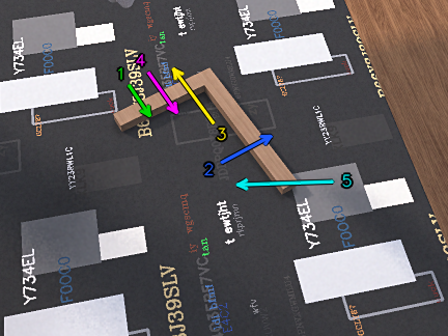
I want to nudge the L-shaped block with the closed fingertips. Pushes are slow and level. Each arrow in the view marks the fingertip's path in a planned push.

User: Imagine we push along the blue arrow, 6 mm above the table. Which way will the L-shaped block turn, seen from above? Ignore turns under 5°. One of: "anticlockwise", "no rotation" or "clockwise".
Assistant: anticlockwise
